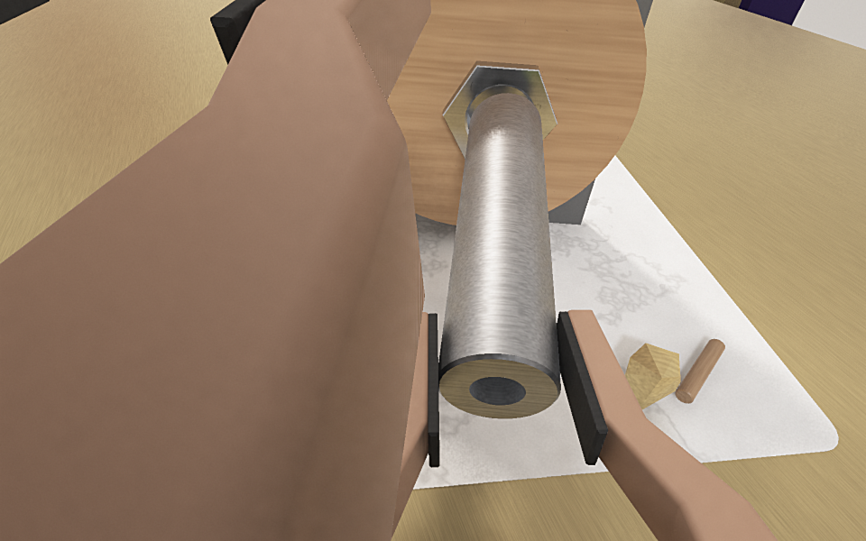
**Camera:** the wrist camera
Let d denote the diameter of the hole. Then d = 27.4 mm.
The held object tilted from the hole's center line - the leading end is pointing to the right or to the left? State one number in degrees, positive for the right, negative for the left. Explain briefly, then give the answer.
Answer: Leading end at (505, 127)
50 mm back along its center line: (502, 210)
If it were straight, that would be at (515, 199)
The difference has a component of 14.1 px to the left
At about 3.33 px/mm, that's 14.1 / 3.33 = 4.2 mm
Its back end leans asin(4.2 / 50) = 5° that way, so its leading end points to the right
Answer: +5
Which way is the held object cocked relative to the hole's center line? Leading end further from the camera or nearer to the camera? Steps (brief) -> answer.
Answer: If it were straight, the held object would be seen about 25° from end-on
It's seen about 29° from end-on
Its back end leans 29 - 25 = 4° further from the camera, so its leading end points nearer to the camera
Answer: nearer
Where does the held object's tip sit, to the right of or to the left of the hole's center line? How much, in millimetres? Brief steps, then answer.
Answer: Leading end at (505, 127), hole at (500, 120)
Gap along the axis ≈ 16.6 mm
Pushed straight in, it lands at (502, 109)
Its miss has a component of 3.8 px to the right
Scale that way ≈ 2.48 px/mm
Offset = 3.8 / 2.48 = 1.5 mm
Answer: right, 1.5 mm
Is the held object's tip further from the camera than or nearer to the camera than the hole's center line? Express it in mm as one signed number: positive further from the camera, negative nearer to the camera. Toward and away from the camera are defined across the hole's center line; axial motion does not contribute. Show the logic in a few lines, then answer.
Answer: Leading end at (505, 127), hole at (500, 120)
Gap along the axis ≈ 16.6 mm
Pushed straight in, it lands at (502, 109)
Its miss has a component of 9.7 px nearer to the camera
Scale that way ≈ 2.35 px/mm
Offset = 9.7 / 2.35 = 4.1 mm
Answer: -4.1
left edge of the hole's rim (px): (467, 126)
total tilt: 6°
